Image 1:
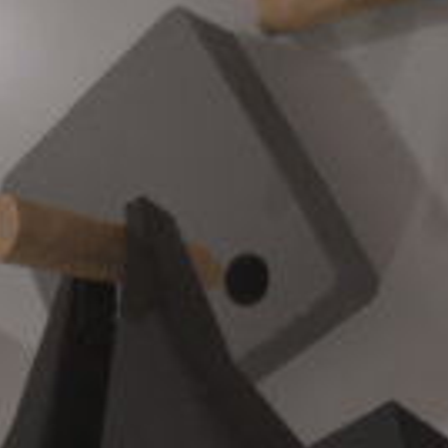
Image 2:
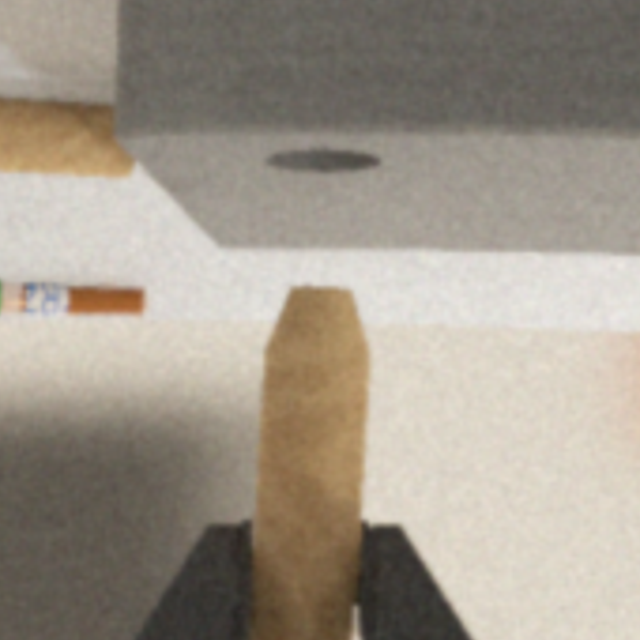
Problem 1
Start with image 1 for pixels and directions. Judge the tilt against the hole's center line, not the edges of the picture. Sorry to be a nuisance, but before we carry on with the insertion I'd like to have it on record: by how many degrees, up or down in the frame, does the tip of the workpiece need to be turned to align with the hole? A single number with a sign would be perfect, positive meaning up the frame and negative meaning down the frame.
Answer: +2°

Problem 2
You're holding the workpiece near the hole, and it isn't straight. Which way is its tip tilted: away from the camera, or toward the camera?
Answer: away

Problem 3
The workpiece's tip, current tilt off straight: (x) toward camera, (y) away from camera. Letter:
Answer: y

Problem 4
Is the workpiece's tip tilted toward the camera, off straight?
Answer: No.
